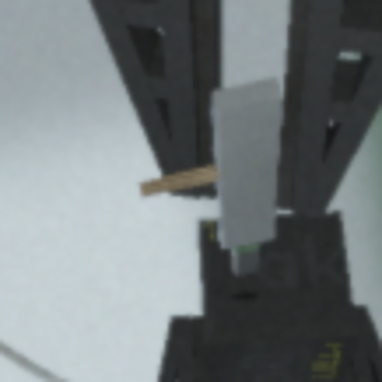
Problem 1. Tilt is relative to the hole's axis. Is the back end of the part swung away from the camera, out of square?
No
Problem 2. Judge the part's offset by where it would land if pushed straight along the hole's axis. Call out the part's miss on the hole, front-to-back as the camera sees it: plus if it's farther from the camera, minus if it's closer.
-1.4 mm
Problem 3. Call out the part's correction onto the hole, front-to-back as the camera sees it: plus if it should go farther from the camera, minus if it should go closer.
+1.4 mm
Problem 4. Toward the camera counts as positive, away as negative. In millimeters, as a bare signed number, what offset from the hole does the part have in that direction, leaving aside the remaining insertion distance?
1.4
